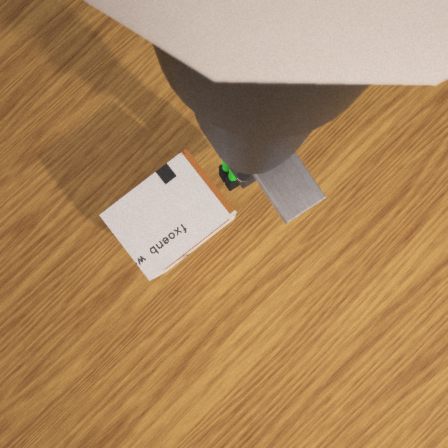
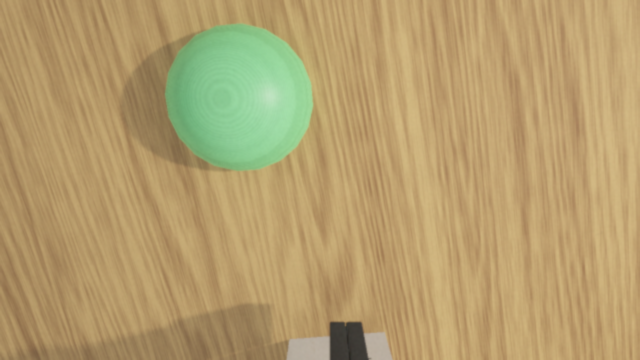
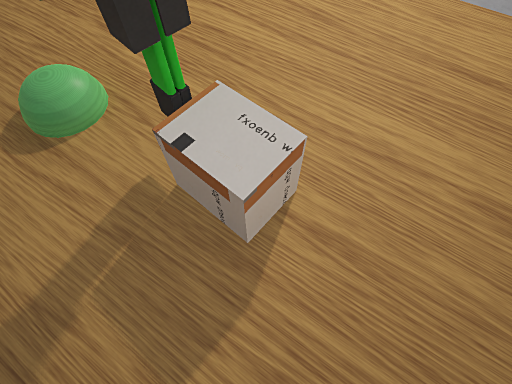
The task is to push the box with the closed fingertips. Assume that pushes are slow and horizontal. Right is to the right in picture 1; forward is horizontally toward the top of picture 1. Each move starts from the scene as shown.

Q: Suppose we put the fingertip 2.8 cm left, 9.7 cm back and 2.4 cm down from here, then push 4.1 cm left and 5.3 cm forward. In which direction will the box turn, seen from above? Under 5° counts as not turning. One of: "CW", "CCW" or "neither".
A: CW

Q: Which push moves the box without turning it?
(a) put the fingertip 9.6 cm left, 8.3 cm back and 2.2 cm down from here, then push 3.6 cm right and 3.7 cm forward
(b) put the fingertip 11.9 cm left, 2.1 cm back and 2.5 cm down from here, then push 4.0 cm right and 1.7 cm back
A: (a)

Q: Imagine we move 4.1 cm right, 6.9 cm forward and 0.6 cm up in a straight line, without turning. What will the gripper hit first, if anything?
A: Nothing
